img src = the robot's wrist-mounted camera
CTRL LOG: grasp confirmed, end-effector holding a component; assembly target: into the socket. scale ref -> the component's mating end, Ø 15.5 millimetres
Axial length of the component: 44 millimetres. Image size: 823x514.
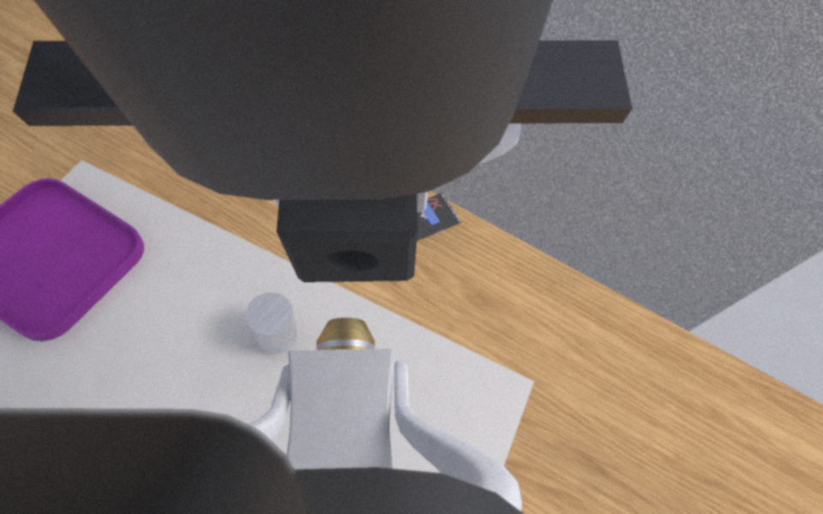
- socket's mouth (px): [352, 261]
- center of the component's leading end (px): [346, 323]
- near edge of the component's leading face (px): [346, 317]
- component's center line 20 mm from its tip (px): [344, 398]
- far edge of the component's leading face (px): [346, 328]
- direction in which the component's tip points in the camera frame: [-0.03, -0.91, 0.41]
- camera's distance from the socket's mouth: 15.8 cm
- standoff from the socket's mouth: 20.8 mm
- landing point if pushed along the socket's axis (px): [348, 253]

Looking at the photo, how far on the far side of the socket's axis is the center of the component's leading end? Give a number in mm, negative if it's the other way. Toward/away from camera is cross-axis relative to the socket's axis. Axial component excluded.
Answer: -6.0

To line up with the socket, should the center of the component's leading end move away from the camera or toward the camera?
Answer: away

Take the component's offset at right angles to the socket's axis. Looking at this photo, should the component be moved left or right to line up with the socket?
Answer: It should be moved right.

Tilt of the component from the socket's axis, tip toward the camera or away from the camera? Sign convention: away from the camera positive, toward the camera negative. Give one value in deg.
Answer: 0
